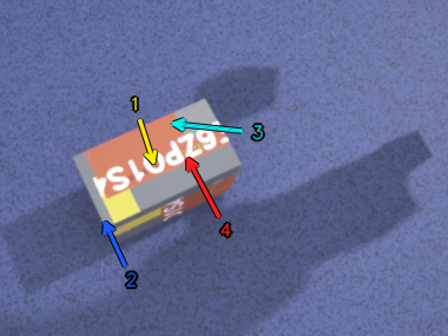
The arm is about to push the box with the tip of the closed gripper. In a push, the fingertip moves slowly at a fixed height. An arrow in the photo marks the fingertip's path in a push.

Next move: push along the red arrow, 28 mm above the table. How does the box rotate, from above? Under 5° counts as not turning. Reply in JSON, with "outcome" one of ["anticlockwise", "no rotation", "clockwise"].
{"outcome": "anticlockwise"}
